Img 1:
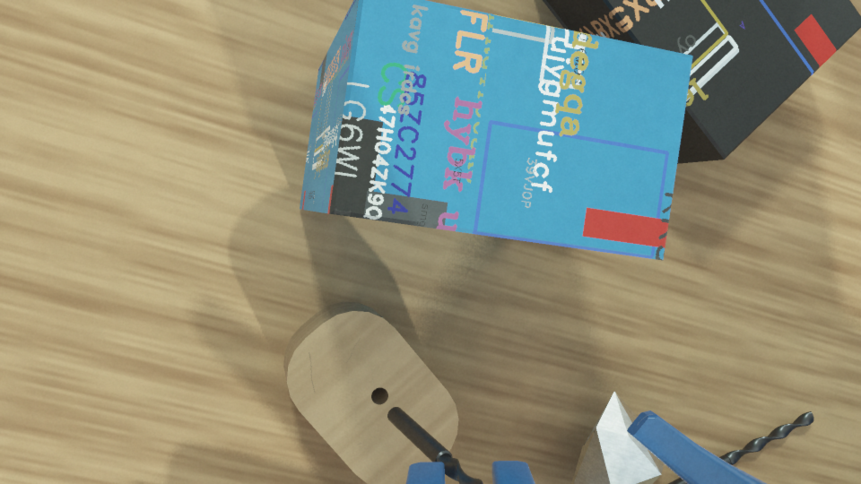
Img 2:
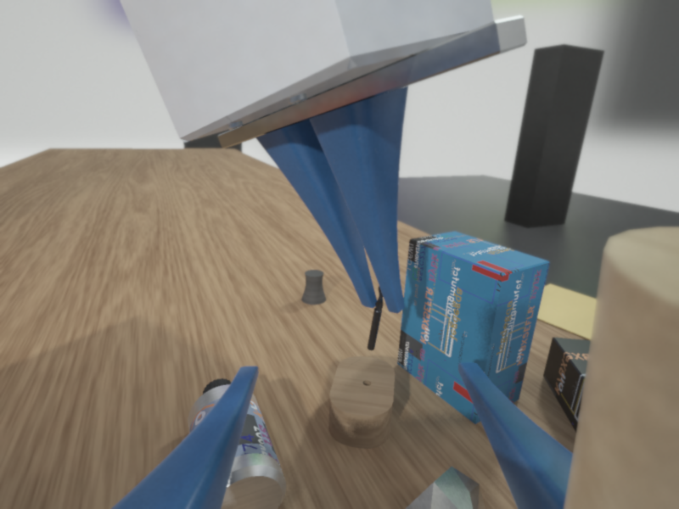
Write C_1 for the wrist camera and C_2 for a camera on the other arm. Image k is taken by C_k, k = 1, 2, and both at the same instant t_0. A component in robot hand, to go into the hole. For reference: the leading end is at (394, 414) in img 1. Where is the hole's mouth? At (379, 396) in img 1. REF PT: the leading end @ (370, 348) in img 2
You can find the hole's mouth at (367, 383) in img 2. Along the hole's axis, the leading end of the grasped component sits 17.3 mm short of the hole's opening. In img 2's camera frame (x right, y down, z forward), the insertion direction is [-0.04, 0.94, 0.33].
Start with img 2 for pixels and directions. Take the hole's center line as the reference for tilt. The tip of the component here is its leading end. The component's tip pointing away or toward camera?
away

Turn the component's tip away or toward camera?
toward

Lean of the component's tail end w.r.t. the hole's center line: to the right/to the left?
Right

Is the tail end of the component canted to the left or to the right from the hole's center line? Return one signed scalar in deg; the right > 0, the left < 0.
+4.8
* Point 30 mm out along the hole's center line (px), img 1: (406, 436)
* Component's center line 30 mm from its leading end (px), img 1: (467, 481)
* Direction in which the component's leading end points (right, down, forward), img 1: [-0.43, -0.16, 0.89]
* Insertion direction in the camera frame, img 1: [-0.22, -0.05, 0.97]
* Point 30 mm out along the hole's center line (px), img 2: (371, 321)
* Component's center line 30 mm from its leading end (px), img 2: (381, 292)
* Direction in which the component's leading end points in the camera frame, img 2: [-0.09, 0.83, 0.54]
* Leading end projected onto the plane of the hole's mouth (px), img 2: (368, 382)
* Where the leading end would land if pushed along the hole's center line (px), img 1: (380, 393)
